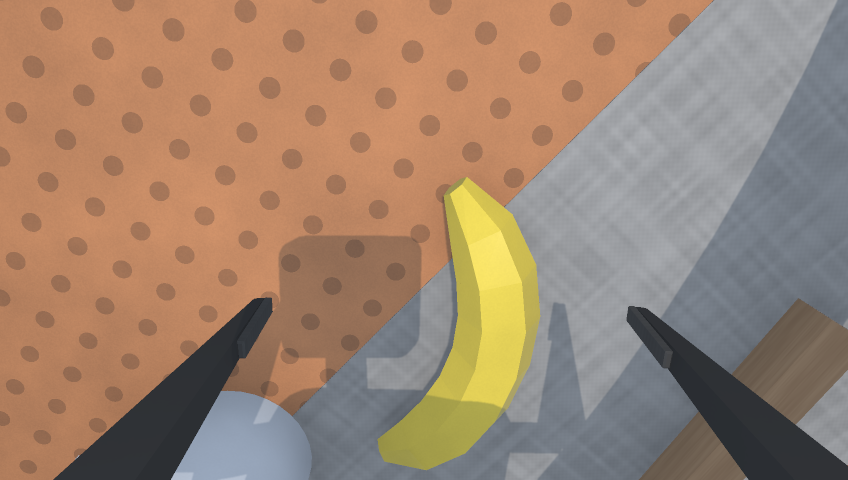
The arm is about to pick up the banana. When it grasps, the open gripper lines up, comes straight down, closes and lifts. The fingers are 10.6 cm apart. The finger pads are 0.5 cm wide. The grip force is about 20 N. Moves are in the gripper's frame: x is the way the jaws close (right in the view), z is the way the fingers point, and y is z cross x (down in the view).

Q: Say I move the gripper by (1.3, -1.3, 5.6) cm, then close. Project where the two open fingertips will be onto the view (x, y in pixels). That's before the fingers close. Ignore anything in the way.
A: (342, 212) and (616, 219)

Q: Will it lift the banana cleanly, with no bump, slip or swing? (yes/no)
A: no

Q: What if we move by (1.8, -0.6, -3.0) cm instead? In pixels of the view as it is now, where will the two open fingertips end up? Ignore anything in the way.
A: (313, 336) and (744, 346)

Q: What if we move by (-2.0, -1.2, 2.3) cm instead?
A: (227, 240) and (547, 248)

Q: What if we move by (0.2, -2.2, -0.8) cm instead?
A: (268, 244) and (656, 254)
